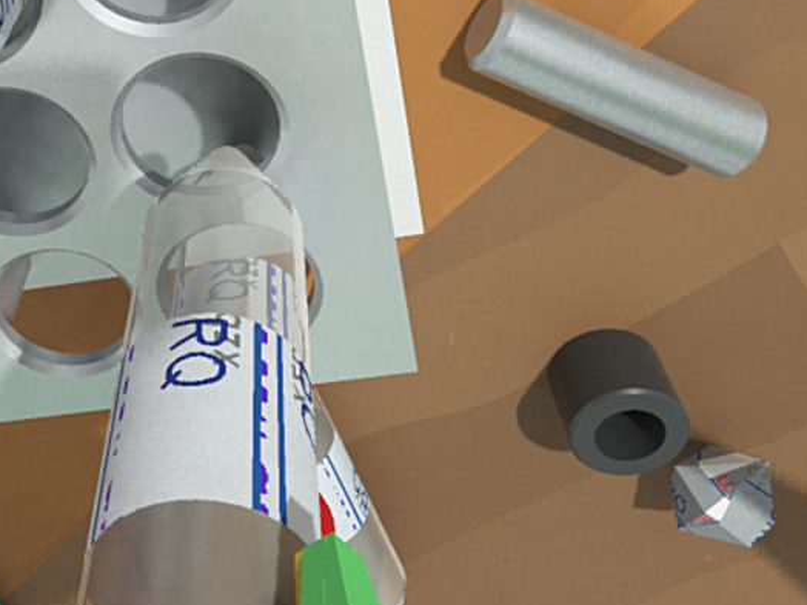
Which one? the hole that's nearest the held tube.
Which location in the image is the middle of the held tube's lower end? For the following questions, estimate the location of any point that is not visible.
[227, 161]
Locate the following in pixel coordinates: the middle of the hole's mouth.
[199, 133]
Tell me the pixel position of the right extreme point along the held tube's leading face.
[244, 163]
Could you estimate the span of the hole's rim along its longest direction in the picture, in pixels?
161 px
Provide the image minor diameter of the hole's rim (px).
139 px
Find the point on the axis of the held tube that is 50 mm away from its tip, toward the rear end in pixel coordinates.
[215, 363]
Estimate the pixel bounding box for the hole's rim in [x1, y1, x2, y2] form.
[119, 61, 280, 201]
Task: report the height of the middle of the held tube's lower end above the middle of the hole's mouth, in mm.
3.2 mm
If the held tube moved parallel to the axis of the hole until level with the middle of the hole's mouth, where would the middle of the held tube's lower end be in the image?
[227, 151]
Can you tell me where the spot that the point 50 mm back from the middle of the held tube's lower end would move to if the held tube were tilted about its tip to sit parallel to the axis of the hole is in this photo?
[215, 363]
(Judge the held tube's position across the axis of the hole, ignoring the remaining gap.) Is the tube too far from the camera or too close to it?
Too far from the camera, by 3.3 mm.
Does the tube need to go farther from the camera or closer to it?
Closer to the camera, by 3.3 mm.
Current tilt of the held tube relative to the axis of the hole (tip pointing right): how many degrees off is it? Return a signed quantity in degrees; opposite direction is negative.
0
